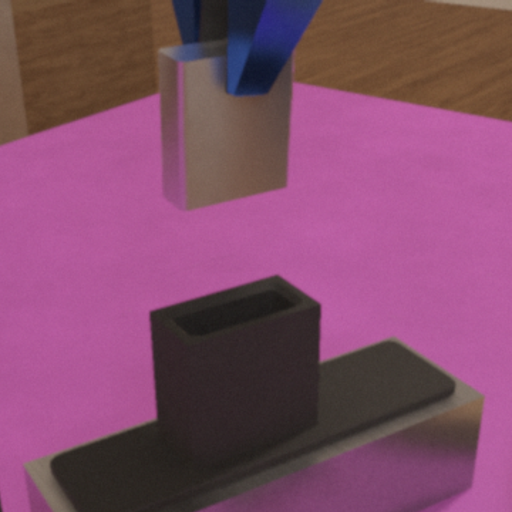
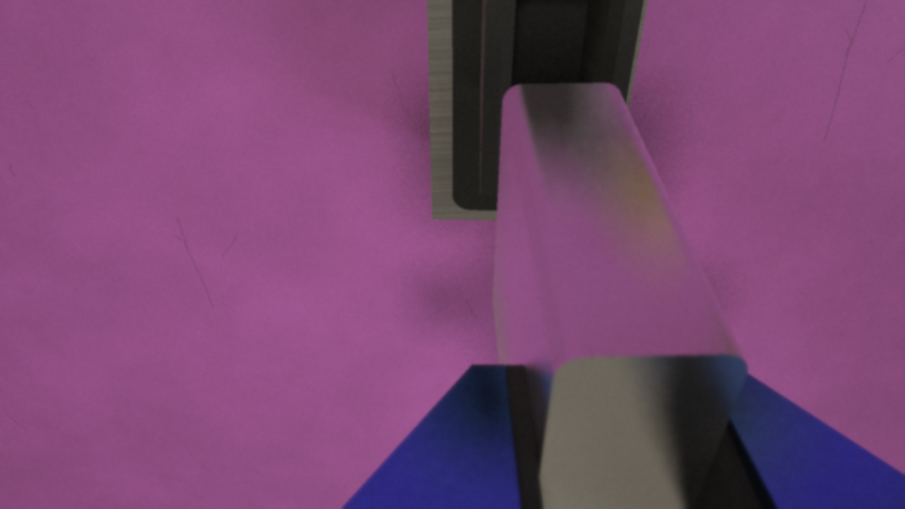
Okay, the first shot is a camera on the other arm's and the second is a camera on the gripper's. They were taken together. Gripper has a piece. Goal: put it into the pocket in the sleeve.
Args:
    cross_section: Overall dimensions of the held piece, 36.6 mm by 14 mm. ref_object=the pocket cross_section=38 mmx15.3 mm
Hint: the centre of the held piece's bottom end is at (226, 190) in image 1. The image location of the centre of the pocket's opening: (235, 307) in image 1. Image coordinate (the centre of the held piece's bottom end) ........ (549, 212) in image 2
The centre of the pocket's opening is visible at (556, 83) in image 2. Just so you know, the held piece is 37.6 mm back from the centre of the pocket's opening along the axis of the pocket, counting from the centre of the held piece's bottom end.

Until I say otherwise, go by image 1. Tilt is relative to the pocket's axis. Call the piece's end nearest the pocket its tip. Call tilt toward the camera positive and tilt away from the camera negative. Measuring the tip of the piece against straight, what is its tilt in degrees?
-3.0°

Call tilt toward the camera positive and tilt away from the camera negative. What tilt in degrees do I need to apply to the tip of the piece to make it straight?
+3.0°

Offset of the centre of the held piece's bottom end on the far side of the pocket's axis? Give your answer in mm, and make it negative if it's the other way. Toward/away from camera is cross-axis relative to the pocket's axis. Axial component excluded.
3.3

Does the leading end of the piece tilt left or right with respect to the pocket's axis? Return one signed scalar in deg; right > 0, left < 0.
-1.9

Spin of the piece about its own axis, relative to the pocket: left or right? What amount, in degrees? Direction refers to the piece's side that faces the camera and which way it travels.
0.0°

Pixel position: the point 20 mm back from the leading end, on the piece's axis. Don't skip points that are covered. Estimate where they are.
(226, 125)

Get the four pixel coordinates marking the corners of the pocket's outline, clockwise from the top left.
(170, 313), (273, 283), (299, 301), (193, 334)

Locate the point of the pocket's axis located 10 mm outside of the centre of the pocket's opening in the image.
(234, 279)

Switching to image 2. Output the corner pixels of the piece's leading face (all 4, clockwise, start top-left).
(503, 84), (623, 82), (585, 311), (492, 313)

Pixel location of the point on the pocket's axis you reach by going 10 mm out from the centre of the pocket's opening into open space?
(561, 111)

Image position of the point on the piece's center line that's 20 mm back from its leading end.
(574, 319)

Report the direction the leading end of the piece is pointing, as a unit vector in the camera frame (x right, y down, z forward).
[-0.03, -0.64, 0.77]

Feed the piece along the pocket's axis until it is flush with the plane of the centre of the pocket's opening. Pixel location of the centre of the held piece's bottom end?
(533, 83)

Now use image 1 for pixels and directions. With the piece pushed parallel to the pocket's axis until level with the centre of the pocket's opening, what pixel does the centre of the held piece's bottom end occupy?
(228, 302)

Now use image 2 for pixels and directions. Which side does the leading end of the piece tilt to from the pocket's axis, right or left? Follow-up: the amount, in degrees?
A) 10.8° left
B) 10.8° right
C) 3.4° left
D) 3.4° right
C

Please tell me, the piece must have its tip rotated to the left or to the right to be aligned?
To the right.
